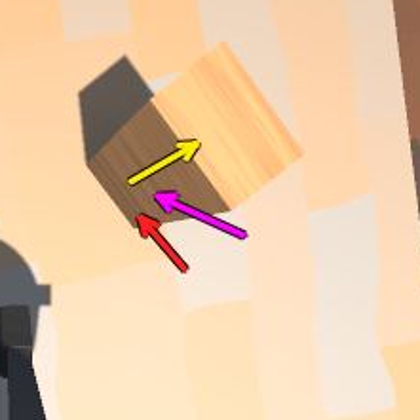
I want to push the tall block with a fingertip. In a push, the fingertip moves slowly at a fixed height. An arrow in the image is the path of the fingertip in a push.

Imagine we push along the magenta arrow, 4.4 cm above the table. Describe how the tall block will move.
It slides, and turns clockwise by about 30° (seen from above).
